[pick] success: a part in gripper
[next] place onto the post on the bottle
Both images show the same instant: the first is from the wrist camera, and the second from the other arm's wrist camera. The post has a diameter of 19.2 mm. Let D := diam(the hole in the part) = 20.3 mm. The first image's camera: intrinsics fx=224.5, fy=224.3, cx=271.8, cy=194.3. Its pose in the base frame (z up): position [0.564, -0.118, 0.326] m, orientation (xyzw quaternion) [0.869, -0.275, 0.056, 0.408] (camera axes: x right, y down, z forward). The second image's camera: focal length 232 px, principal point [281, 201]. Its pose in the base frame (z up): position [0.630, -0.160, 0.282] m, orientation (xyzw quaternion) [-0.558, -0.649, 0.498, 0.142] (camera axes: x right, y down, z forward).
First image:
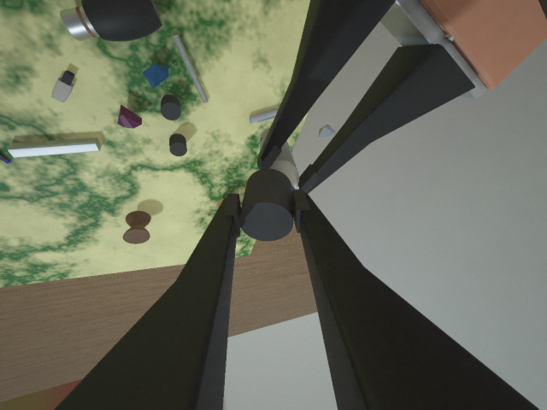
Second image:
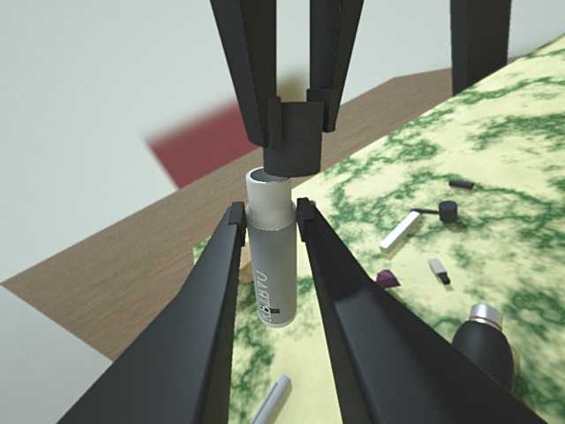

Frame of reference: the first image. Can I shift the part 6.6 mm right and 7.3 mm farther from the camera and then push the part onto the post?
No. Tilt the part's tail end 6° right and 5° closer to the camera, pivoting on its leading end. Then make that move, and guide it straight on.
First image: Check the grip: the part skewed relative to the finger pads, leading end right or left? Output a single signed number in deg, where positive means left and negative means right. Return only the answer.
-6
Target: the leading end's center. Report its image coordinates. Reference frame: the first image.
[268, 187]
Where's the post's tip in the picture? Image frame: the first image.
[282, 195]
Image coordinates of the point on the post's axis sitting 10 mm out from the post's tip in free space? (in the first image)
[284, 206]
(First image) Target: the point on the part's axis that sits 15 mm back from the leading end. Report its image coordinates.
[267, 206]
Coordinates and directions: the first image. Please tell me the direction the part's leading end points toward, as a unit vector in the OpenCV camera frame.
[0.04, -0.62, 0.79]
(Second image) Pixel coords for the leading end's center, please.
[292, 169]
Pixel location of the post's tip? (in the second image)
[268, 174]
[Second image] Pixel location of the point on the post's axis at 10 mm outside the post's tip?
[267, 150]
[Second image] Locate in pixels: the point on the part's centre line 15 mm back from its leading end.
[292, 132]
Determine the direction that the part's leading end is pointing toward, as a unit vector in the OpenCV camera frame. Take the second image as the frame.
[0.02, 0.93, 0.38]
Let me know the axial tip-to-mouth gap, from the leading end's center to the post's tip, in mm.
1.7
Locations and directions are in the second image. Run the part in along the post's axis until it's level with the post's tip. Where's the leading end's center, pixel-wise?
[292, 173]
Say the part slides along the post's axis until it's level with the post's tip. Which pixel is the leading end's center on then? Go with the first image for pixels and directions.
[268, 185]
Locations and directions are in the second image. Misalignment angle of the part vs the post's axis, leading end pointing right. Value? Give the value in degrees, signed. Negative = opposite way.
-1
